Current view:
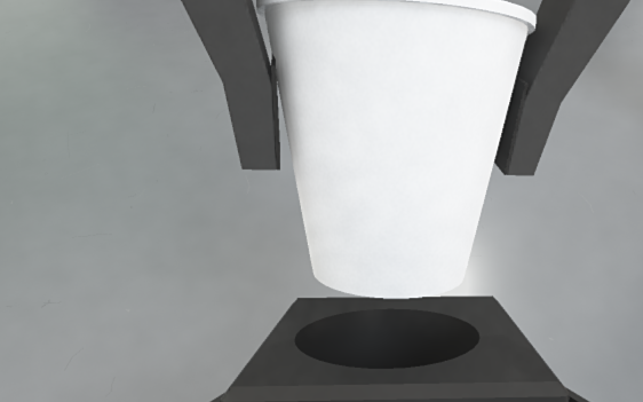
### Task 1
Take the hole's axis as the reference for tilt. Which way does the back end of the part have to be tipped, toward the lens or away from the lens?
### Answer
Away from the lens
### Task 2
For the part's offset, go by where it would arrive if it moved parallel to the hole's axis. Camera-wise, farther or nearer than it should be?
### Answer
Nearer
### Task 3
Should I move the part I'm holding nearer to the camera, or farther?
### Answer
I should move it farther.
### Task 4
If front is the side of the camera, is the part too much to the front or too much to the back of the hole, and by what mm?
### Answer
Too much to the front, 3.0 mm.
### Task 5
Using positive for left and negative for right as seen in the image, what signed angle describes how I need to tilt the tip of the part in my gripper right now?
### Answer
-3°
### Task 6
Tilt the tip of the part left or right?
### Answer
Right
